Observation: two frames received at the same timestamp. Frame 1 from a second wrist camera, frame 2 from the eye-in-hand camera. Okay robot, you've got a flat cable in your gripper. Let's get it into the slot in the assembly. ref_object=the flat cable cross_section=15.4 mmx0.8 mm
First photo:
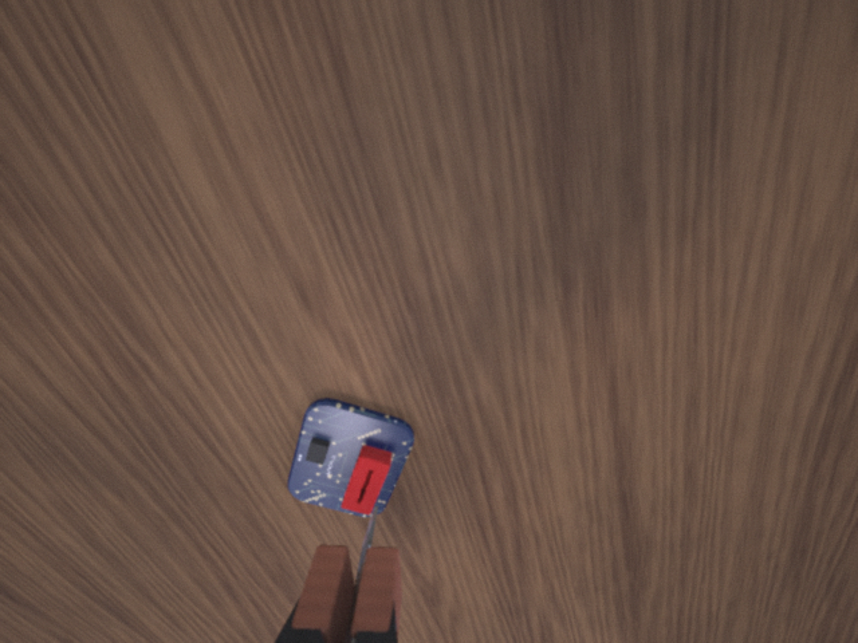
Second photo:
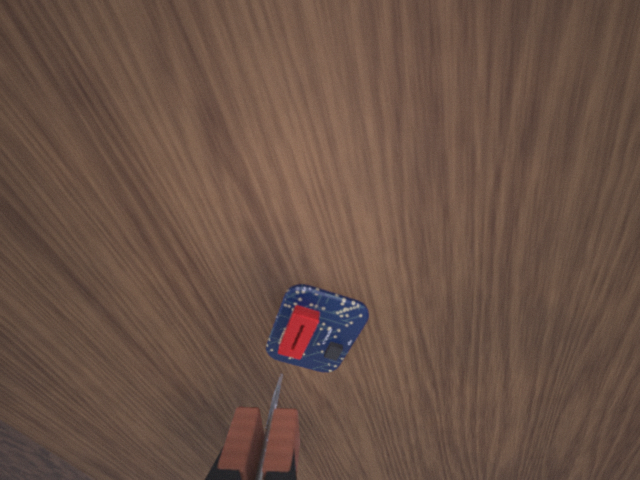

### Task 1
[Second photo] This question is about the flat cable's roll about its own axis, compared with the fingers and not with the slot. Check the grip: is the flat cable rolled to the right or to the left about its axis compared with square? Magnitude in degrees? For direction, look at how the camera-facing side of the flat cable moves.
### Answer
Right, 17°
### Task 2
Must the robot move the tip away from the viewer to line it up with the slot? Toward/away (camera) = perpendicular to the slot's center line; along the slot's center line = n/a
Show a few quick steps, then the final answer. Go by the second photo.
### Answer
The second photo: tip at (277, 386), slot at (297, 338)
The first photo: tip at (370, 524), slot at (364, 487)
Let g be the gap along the axis, d the offset away from the second photo's camera, and s the offset to the right in the second photo
s ≈ -4.1 mm
In the second photo it looks 16.7 mm out along the axis: 0.77 g + 0.64 d + 0.02 s = 16.7
In the first photo it looks 8.4 mm out along the axis: 0.78 g - 0.63 d + 0.04 s = 8.4
Solving: g = 16.3 mm, d = 6.6 mm
Answer: No
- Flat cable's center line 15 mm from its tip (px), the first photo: (358, 588)
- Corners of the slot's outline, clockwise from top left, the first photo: (369, 470), (373, 471), (360, 504), (356, 503)
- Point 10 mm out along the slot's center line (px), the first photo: (357, 516)
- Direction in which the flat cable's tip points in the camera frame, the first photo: [0.01, -0.40, 0.91]
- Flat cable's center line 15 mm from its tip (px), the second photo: (267, 435)
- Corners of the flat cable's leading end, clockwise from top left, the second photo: (280, 373), (283, 374), (274, 398), (272, 398)
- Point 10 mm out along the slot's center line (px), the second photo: (293, 360)
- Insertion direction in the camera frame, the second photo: [0.05, -0.47, 0.88]
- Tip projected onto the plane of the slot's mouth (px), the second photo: (285, 347)
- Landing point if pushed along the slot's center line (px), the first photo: (379, 475)
